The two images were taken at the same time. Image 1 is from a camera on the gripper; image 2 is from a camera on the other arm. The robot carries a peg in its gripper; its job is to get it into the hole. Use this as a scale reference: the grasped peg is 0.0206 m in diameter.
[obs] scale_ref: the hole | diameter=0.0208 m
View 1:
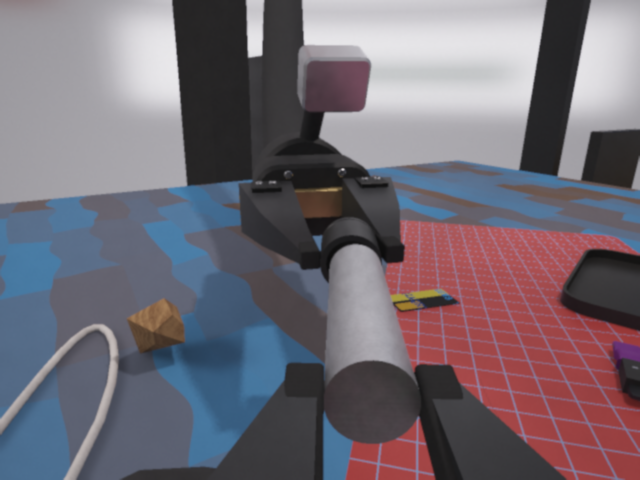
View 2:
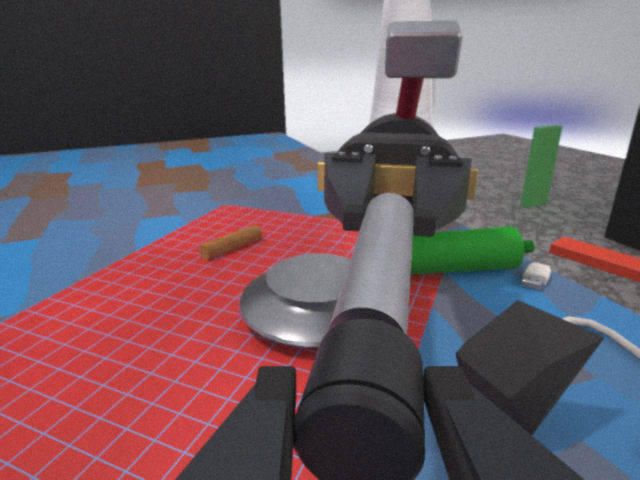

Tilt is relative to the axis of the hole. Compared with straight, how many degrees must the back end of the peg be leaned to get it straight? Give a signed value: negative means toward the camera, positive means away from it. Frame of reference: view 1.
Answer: +4°

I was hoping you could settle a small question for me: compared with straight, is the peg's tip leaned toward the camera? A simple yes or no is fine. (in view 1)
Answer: No

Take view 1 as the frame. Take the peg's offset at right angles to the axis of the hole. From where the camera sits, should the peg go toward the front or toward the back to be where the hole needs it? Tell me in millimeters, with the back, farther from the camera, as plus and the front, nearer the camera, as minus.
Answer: +1.1 mm

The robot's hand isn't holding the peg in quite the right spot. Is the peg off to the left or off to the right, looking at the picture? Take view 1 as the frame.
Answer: It's off to the right.

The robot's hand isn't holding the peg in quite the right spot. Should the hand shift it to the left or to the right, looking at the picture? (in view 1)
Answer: It should shift it to the left.

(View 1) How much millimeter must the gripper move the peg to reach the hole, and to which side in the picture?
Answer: 1.6 mm to the left
